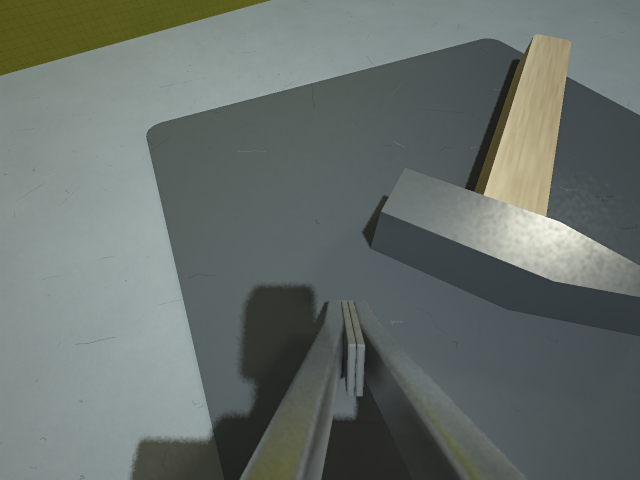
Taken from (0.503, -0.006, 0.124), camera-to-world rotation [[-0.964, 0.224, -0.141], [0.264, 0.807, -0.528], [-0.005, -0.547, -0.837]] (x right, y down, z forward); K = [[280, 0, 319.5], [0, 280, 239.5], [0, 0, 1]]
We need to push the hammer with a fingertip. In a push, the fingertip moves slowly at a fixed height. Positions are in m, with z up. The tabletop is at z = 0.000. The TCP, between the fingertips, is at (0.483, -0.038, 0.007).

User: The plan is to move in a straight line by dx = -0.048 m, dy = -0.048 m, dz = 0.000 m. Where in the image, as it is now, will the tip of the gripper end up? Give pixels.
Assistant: (403, 210)

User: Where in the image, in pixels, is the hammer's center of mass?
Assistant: (492, 230)

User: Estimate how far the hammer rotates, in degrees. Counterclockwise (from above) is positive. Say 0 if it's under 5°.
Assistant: -26
